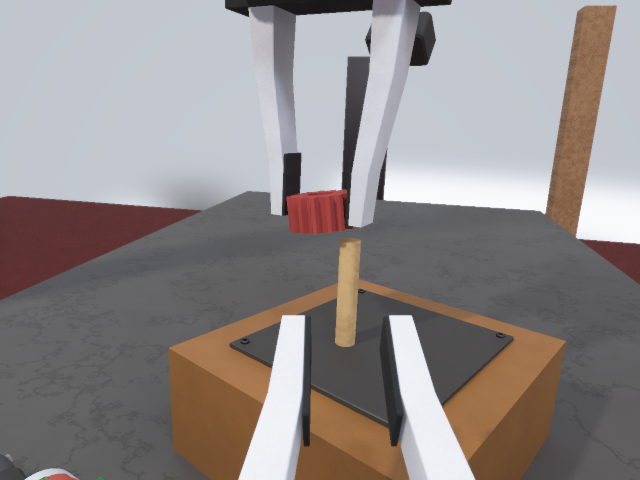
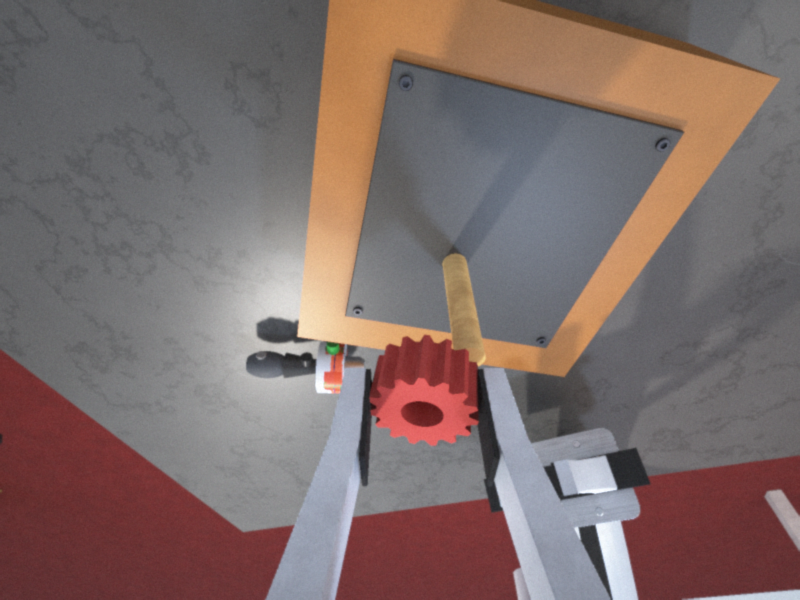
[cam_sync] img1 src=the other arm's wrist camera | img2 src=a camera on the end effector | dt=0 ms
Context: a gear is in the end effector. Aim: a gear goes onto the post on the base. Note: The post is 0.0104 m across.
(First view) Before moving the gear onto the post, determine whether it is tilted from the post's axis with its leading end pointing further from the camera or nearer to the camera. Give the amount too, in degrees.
3° nearer
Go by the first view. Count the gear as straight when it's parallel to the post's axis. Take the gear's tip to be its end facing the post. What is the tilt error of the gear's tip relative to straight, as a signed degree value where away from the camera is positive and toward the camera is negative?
-3°
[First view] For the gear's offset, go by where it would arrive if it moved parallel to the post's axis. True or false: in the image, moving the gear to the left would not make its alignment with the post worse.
False
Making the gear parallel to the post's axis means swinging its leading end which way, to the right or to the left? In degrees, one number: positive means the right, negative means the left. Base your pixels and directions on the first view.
-7
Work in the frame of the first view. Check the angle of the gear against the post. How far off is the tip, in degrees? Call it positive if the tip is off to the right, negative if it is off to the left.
+7°
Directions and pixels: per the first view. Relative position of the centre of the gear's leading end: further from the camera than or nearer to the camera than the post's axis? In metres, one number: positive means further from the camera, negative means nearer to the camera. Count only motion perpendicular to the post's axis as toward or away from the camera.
0.0054
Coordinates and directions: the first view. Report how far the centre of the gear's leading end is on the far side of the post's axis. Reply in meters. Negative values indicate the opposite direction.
0.0054
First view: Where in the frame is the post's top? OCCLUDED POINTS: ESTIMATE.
(350, 240)
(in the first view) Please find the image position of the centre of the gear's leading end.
(323, 227)
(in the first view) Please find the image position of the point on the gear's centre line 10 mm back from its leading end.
(321, 208)
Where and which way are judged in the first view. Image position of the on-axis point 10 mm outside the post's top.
(351, 220)
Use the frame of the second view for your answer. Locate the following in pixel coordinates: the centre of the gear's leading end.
(427, 370)
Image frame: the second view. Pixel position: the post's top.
(470, 358)
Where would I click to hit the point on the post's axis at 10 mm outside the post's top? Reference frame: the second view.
(473, 381)
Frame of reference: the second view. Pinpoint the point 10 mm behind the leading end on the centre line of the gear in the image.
(424, 395)
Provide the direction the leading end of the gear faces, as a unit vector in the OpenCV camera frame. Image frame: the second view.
[0.14, -0.64, 0.75]
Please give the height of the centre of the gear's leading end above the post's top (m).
0.0045
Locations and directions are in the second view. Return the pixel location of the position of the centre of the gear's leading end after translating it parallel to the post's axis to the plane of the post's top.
(426, 360)
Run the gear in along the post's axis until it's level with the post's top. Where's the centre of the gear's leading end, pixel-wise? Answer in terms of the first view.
(323, 236)
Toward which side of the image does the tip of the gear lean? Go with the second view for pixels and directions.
Right
